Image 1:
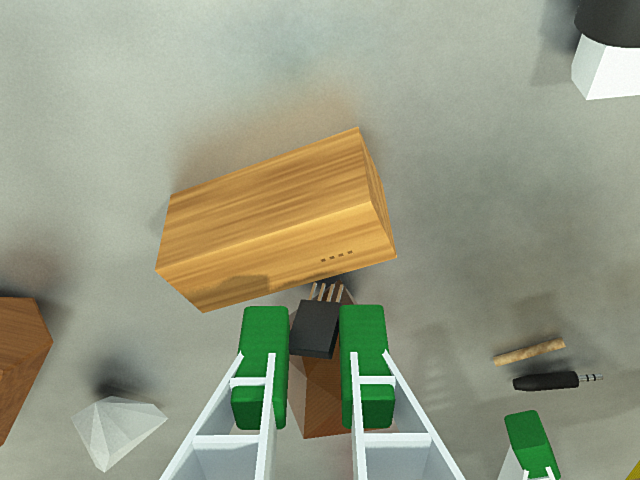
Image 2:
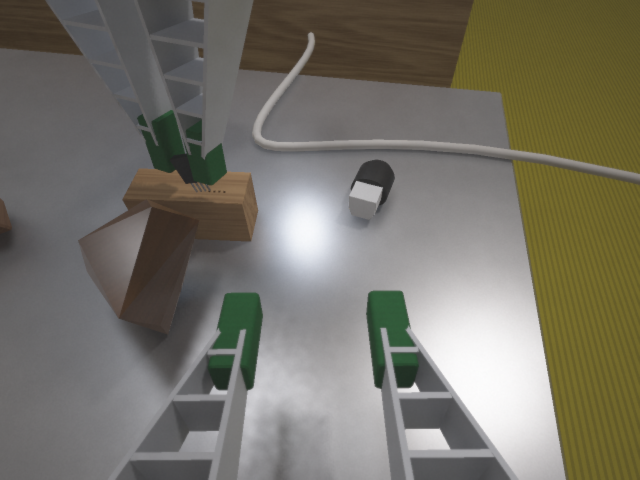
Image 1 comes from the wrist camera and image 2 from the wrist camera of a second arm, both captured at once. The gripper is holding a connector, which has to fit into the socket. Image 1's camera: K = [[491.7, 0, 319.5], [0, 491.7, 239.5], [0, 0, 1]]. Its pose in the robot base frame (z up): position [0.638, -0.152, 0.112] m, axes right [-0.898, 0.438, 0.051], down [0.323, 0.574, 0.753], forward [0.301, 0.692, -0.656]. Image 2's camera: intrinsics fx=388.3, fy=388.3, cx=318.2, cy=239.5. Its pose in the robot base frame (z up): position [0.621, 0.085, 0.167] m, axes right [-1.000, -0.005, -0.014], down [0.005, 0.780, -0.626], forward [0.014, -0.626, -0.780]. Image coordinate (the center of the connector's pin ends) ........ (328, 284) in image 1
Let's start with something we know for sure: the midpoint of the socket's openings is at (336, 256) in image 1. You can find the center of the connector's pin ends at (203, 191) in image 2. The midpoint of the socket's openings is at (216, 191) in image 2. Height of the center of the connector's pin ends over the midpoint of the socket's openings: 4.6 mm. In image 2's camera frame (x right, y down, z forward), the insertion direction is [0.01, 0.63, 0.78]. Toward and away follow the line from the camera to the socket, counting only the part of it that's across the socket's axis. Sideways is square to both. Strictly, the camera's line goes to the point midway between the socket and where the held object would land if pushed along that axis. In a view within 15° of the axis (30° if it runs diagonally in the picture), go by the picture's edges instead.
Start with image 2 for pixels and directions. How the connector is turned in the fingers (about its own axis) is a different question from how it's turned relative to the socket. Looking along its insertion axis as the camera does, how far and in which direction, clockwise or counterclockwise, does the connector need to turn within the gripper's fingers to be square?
It needs to turn 13.1° clockwise in the fingers.
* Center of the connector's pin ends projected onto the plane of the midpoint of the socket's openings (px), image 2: (205, 197)
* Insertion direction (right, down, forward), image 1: [-0.05, -0.75, 0.66]
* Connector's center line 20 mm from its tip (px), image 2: (181, 157)
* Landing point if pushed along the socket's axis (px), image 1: (327, 270)
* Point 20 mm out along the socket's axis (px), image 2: (207, 160)
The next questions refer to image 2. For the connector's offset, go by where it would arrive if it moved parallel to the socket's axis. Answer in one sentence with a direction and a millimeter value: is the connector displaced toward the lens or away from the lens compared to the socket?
It is displaced 2.3 mm toward the lens.
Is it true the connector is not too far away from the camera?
Yes
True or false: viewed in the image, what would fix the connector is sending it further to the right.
True
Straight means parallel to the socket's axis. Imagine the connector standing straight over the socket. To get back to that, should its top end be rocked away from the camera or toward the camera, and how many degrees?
Toward the camera, 11.8 degrees.
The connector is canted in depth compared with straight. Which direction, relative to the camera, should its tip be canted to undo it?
Away from the camera
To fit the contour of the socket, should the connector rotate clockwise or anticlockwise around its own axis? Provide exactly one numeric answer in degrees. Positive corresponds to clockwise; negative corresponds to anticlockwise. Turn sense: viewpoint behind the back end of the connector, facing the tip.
-8.3
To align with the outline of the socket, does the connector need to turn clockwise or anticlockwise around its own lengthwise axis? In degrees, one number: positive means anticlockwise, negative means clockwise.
8.3
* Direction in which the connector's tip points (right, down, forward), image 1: [0.25, -0.75, 0.61]
